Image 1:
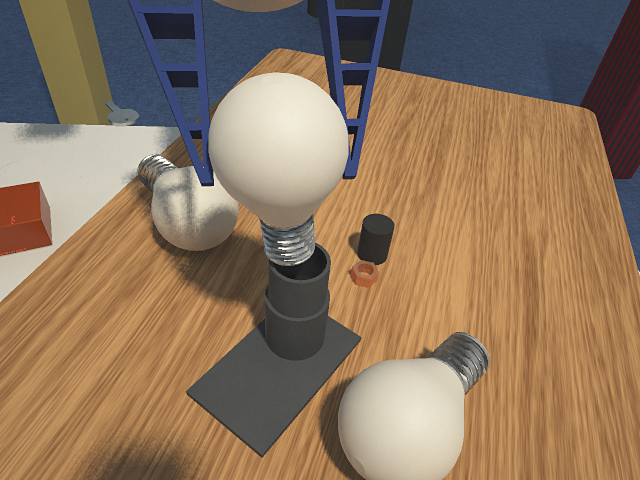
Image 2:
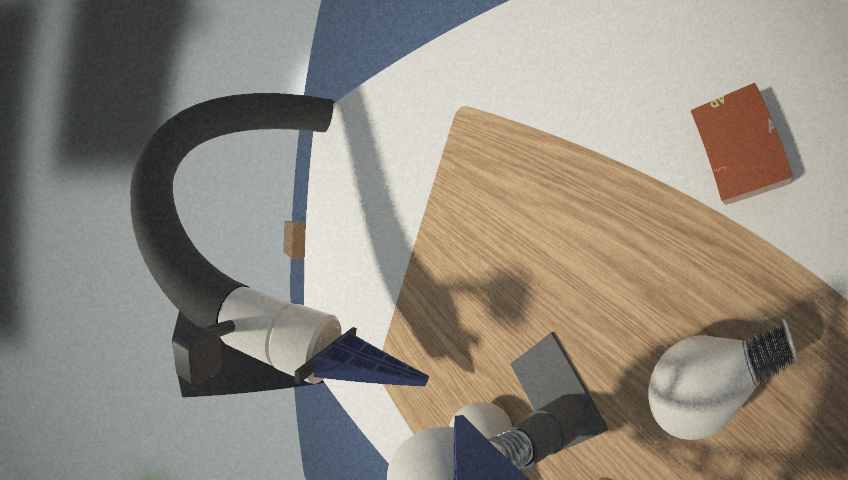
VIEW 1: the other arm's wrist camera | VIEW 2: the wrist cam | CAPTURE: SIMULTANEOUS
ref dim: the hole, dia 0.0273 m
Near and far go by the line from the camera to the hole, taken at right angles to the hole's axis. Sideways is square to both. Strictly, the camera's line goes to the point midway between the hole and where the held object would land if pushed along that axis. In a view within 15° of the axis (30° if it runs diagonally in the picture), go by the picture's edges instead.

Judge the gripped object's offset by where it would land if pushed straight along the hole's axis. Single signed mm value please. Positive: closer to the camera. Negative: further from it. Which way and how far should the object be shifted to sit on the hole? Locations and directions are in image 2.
-5.9

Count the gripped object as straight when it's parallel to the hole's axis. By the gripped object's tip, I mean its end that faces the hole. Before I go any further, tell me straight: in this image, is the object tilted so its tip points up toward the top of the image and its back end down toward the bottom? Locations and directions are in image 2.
No

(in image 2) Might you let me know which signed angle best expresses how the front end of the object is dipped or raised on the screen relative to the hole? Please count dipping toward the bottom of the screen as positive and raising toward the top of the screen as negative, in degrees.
+4°

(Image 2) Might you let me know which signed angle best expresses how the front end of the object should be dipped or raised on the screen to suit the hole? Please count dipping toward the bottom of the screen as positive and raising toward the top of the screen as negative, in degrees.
-4°

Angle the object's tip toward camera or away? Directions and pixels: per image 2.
toward

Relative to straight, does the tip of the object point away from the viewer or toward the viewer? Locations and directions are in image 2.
away

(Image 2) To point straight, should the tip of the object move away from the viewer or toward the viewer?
toward
